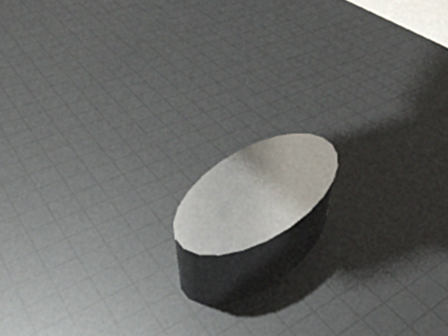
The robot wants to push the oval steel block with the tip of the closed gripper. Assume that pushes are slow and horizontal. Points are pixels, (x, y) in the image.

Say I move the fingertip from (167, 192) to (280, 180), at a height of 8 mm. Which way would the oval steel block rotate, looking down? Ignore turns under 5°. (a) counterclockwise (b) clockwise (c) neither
b
